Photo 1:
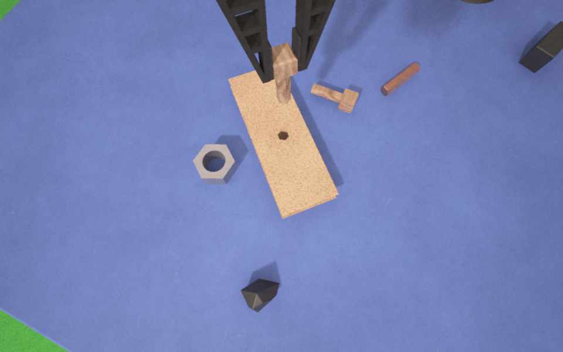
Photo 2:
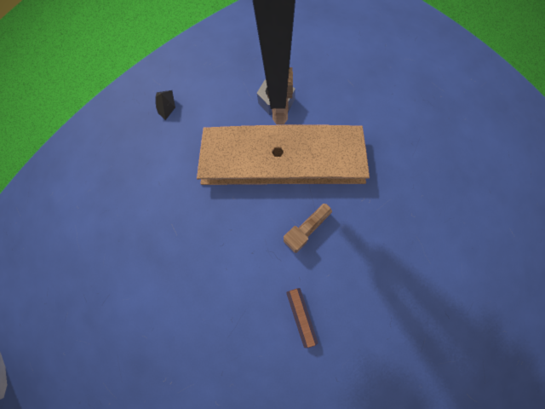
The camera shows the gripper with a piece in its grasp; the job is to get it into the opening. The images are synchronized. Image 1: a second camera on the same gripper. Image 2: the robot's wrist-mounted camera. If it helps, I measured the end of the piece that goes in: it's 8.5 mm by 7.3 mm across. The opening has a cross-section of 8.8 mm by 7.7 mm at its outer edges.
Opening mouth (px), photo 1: (283, 135)
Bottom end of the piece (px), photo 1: (284, 98)
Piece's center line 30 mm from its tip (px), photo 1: (281, 62)
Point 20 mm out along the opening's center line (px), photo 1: (283, 121)
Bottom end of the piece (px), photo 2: (280, 119)
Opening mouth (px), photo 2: (277, 151)
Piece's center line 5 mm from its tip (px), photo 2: (280, 114)
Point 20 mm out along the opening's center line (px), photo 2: (276, 136)
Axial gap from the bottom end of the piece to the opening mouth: 41 mm
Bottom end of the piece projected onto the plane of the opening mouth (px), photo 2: (281, 153)
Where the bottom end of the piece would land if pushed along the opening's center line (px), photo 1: (283, 131)

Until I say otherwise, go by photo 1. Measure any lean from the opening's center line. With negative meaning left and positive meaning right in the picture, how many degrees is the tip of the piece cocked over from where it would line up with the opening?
2°

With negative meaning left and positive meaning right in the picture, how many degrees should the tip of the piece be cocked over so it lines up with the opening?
-2°

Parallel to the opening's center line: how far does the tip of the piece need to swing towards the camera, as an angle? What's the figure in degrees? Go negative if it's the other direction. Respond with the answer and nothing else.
-1

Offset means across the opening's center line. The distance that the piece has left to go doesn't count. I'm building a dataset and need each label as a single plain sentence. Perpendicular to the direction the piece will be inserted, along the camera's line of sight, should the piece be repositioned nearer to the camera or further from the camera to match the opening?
It should be repositioned nearer to the camera.

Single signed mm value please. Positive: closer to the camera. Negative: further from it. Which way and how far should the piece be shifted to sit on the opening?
3

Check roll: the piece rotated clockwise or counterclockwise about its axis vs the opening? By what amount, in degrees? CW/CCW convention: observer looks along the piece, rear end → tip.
0 degrees
